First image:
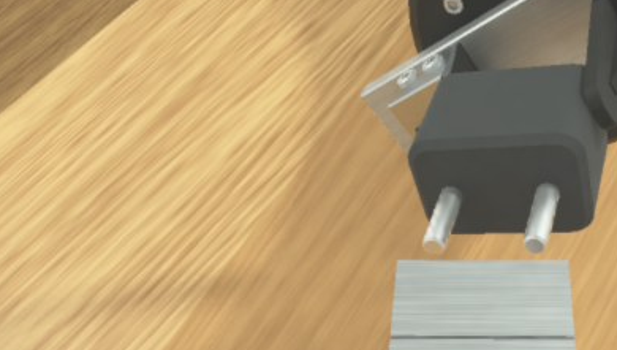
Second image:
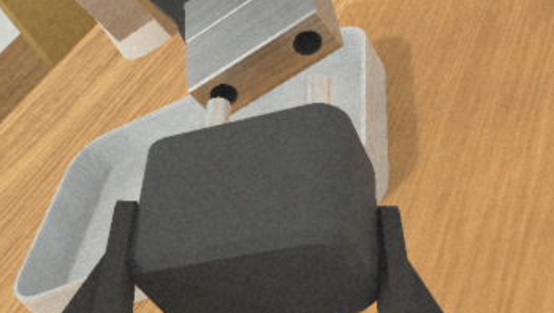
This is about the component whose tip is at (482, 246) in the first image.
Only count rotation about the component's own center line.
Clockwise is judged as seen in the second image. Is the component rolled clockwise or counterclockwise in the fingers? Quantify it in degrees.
23° counterclockwise
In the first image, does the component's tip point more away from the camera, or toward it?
toward
